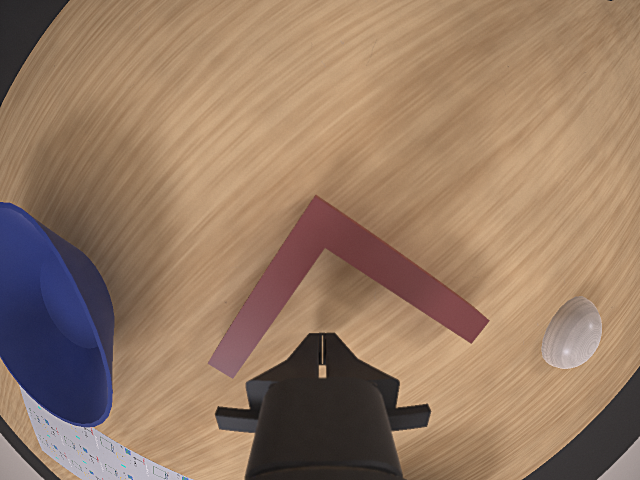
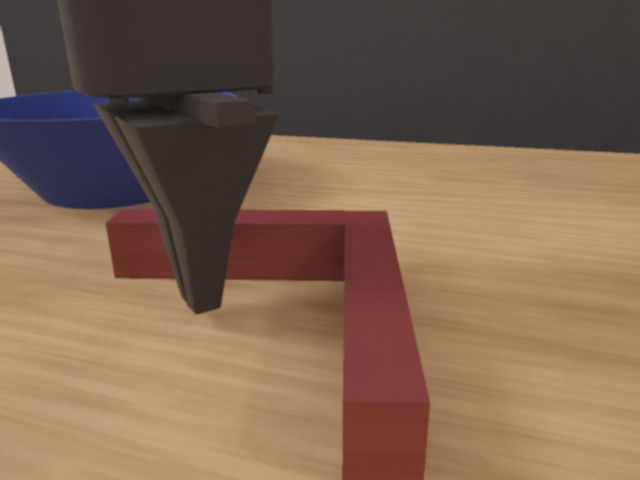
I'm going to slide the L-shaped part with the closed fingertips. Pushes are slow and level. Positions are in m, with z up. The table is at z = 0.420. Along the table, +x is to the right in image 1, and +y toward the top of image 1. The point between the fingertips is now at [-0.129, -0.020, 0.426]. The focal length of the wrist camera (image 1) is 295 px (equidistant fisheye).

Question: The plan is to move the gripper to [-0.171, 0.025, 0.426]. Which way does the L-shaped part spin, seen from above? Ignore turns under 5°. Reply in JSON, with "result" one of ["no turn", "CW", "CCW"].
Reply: {"result": "CW"}
